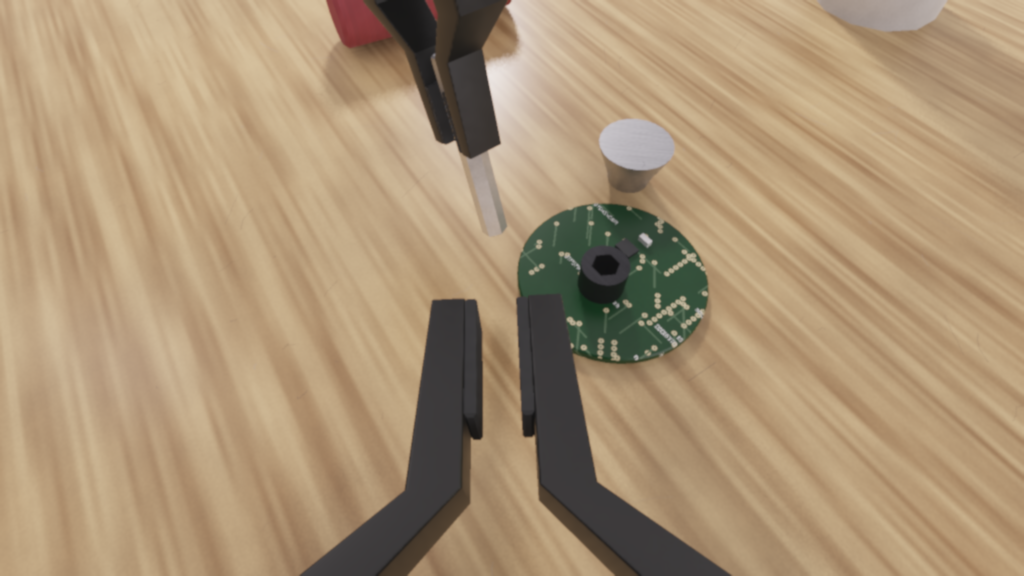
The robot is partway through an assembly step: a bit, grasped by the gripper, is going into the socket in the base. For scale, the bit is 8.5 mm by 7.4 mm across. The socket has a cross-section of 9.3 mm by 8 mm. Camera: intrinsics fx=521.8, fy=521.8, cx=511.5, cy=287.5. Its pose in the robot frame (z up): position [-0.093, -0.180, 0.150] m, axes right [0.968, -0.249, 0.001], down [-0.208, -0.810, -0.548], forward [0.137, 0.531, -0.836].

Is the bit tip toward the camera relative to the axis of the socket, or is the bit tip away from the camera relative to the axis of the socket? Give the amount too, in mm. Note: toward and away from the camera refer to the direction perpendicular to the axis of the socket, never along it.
Away, 8 mm
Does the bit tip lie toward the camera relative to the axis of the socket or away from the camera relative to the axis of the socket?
Away
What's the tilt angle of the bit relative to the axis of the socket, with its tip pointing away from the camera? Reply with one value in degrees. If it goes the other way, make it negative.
-15
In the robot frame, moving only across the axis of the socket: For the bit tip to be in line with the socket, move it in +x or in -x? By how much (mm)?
+x, 31 mm
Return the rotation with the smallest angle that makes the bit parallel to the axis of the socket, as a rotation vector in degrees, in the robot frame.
[19, 8, 0]
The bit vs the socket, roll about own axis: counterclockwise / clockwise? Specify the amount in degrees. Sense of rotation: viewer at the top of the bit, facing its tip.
0°
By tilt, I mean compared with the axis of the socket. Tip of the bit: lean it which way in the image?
Left
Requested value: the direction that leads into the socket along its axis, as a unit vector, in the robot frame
[0.00, 0.00, -1.00]
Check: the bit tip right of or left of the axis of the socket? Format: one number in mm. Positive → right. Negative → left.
-37
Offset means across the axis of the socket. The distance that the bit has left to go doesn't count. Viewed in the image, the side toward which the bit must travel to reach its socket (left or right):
Right
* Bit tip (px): [495, 230]
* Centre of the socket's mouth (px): [605, 264]
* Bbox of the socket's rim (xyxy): [592, 254, 619, 275]
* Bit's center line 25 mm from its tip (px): [476, 162]
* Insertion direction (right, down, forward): [0.00, 0.55, 0.84]
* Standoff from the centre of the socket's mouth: 2 mm
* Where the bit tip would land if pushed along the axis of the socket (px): [495, 235]
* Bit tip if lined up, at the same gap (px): [606, 260]
